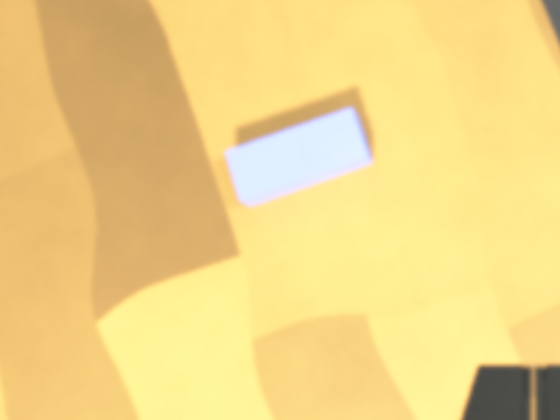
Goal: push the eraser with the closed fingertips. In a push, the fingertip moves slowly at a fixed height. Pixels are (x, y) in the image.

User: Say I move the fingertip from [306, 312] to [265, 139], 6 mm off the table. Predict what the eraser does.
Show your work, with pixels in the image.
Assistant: In the image, it goes mostly up.
The center of mass is at [300, 157].
The push's line passes left of the center of mass.
Pushing up, left of the center of mass, turns it clockwise.
Answer: It slides, and turns clockwise by about 55° (seen from above).
